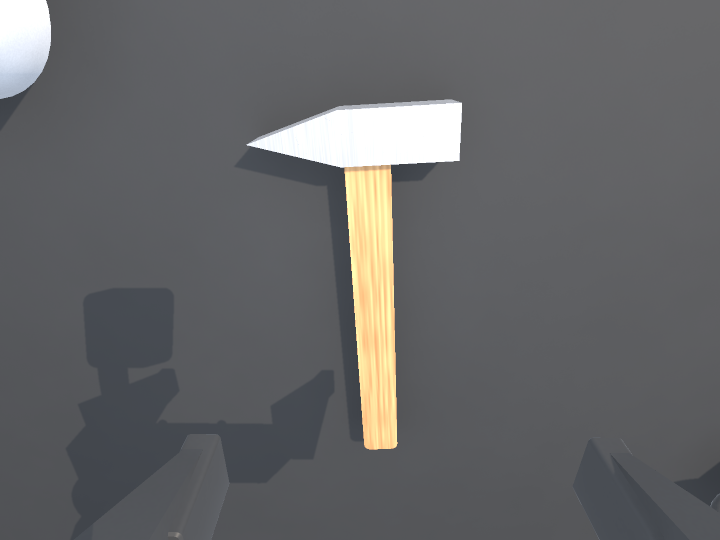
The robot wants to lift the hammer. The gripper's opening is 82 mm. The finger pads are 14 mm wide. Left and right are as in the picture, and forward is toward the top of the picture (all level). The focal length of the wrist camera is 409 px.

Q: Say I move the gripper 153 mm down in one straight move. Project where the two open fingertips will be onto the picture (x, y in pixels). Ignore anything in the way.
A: (306, 230) and (450, 231)

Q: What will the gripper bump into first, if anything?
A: The table

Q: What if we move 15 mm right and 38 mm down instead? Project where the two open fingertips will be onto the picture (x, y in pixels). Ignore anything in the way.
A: (309, 357) and (570, 359)

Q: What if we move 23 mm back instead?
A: (237, 521) and (557, 524)
